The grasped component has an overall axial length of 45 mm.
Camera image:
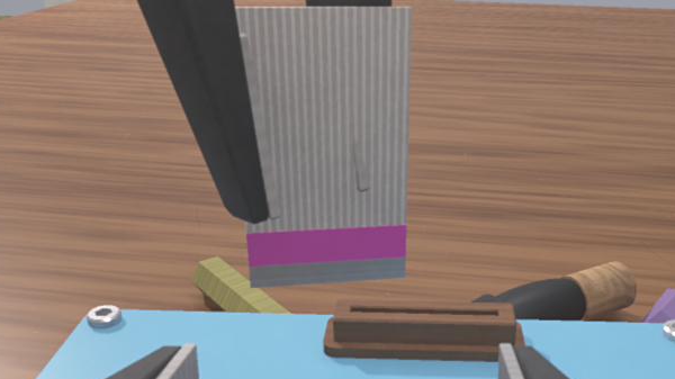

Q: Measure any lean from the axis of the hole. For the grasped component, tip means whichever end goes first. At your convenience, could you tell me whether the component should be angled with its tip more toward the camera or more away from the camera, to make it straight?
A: Away
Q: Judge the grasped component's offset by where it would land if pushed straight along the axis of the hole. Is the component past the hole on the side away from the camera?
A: No
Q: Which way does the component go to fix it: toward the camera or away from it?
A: Away from the camera, 8.2 mm.
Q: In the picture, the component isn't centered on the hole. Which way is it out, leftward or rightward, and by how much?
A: Leftward, 17.2 mm
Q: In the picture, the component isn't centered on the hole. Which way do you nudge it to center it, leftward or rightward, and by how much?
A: Rightward, 17.2 mm
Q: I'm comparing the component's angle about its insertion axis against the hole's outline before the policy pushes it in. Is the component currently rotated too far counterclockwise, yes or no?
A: Yes.
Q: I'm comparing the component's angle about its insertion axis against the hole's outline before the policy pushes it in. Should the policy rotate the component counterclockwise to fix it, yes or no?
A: No.
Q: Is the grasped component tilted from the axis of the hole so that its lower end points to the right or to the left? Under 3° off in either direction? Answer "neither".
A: neither
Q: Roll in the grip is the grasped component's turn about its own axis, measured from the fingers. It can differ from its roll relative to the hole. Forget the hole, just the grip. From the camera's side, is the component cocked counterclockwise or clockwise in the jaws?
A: clockwise
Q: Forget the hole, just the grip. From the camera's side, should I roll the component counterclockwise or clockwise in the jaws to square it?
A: counterclockwise
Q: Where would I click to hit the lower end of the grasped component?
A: (329, 282)
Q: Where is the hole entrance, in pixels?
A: (424, 310)
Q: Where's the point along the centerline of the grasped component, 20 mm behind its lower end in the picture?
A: (326, 170)
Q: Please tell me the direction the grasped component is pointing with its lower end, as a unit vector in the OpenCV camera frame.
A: [-0.02, 0.89, 0.46]
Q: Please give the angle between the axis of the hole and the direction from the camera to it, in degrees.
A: 60
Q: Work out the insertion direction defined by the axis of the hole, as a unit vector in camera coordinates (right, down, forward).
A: [-0.02, 0.88, 0.48]
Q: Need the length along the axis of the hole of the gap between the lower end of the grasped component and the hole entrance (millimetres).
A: 10.5
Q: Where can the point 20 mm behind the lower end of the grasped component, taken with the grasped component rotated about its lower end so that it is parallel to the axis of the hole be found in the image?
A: (324, 171)
